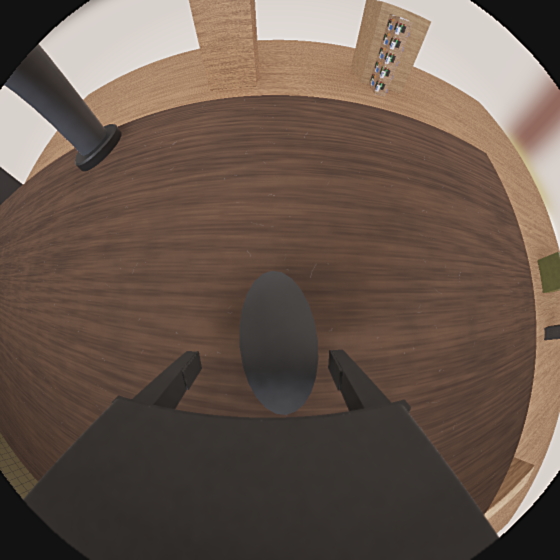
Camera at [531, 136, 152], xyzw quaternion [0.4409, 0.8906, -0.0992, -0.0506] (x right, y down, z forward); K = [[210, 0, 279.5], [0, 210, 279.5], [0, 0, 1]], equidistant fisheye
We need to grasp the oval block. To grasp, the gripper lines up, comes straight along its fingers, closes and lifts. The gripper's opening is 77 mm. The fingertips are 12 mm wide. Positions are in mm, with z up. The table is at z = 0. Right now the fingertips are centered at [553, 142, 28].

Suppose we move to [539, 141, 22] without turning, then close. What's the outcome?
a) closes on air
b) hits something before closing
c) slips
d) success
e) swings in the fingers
d

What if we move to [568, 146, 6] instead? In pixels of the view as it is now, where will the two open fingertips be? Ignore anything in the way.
[205, 374] and [313, 375]

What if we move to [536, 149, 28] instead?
[225, 347] and [354, 343]
